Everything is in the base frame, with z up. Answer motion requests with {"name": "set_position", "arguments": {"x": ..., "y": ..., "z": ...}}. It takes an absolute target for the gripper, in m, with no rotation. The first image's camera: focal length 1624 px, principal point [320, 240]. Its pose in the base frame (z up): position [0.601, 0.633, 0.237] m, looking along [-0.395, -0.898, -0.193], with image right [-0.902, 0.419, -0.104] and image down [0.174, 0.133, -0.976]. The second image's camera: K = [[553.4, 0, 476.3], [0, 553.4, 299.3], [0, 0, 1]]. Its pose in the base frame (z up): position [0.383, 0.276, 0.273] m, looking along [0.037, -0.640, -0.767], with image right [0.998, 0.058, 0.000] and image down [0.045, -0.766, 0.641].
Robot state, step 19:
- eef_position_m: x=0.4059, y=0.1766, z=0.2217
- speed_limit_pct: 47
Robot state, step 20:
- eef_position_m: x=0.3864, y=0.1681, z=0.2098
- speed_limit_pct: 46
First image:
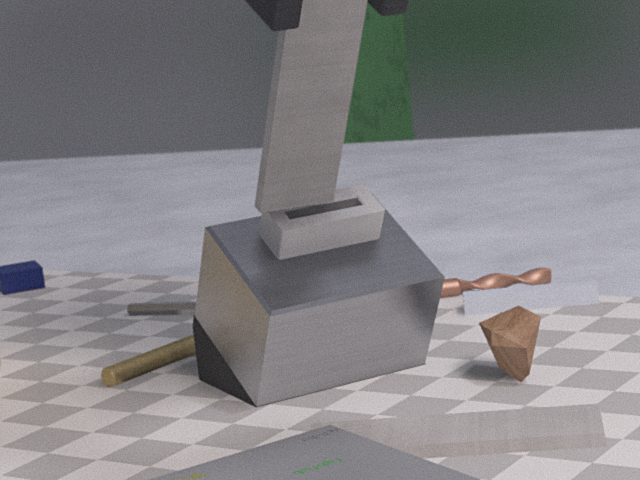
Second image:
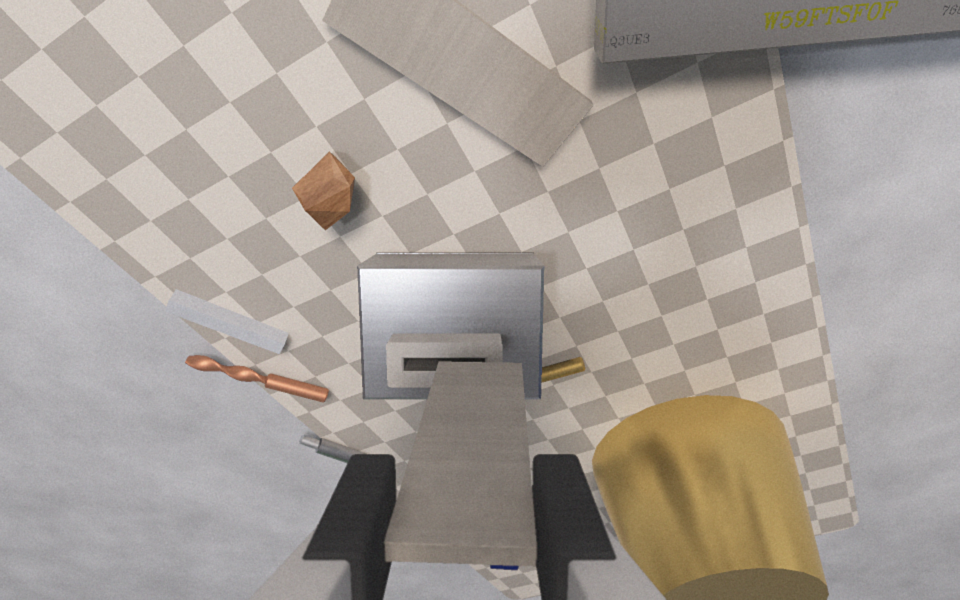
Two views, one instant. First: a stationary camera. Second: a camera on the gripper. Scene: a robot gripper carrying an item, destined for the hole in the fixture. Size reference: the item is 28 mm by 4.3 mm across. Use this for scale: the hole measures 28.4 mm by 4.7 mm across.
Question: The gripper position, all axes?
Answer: x=0.3864, y=0.1681, z=0.2098
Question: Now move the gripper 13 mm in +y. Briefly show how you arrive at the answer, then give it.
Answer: Now at x=0.3864, y=0.1681, z=0.2098
Move by x=0.0000, y=0.0130, z=0.0000
x: 0.3864 + 0.0000 = 0.3864
y: 0.1681 + 0.0130 = 0.1811
z: 0.2098 + 0.0000 = 0.2098
Answer: {"name": "set_position", "arguments": {"x": 0.3864, "y": 0.1811, "z": 0.2098}}
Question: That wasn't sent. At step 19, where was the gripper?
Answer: x=0.4059, y=0.1766, z=0.2217
